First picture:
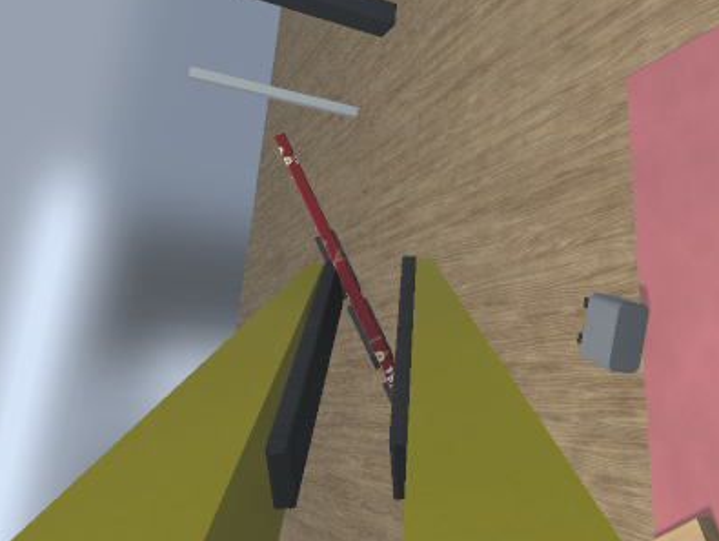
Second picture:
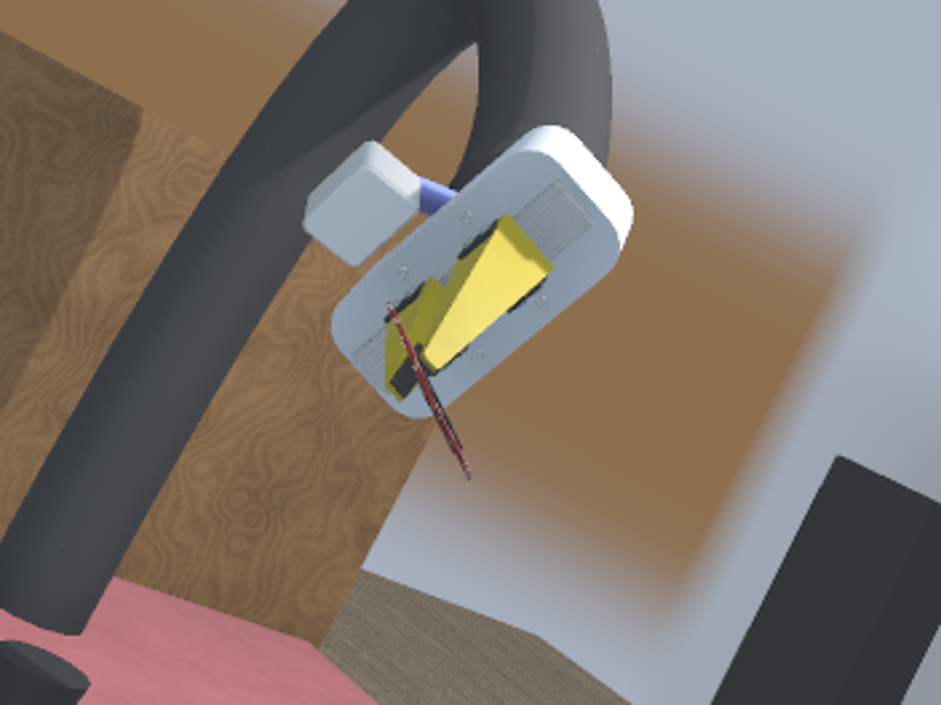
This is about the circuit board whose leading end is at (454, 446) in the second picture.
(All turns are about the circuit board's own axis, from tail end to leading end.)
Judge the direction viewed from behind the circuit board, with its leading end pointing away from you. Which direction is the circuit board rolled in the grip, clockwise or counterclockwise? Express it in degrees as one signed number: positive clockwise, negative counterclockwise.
-24.6

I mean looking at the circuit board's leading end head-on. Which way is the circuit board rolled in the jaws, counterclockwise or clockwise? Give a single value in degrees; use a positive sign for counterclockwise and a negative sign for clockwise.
-24.6

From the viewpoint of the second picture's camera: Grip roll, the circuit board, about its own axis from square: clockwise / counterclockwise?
clockwise
